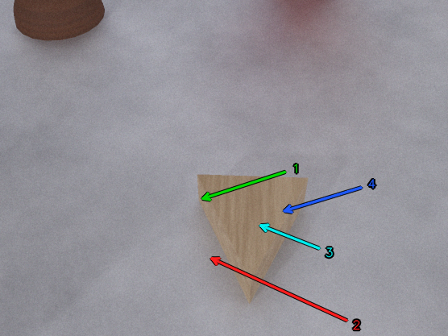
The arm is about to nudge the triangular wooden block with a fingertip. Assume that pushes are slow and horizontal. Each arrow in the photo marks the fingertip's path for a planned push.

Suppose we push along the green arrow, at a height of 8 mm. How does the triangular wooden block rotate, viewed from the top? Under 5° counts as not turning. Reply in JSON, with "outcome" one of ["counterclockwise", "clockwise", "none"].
{"outcome": "counterclockwise"}
